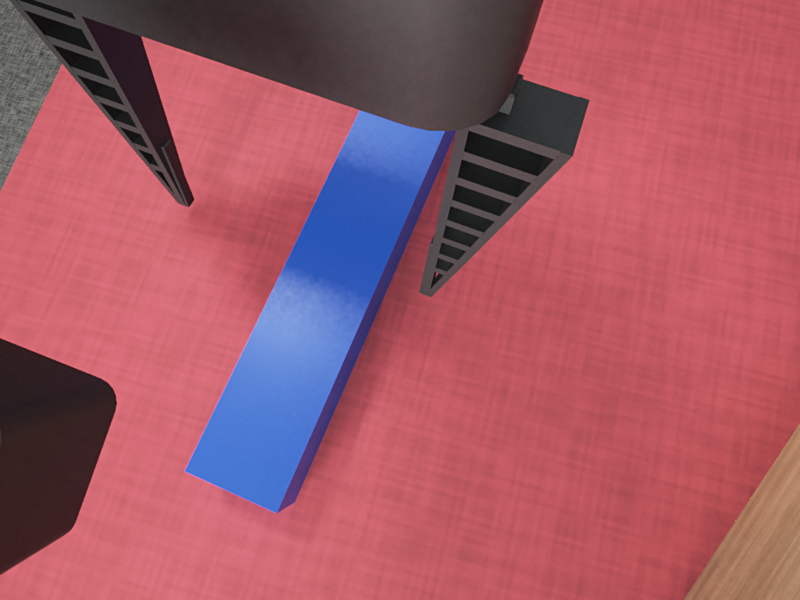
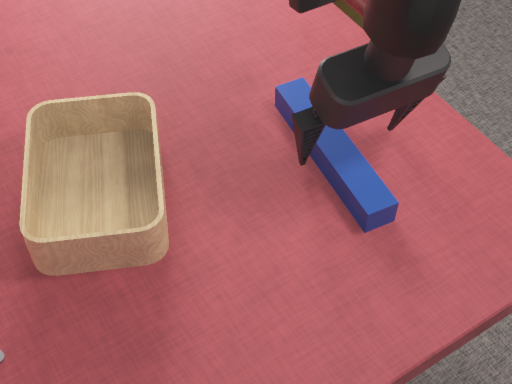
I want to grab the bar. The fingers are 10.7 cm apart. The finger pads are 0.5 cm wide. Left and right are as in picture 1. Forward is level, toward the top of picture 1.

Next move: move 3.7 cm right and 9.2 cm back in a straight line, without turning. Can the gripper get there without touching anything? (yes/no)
no
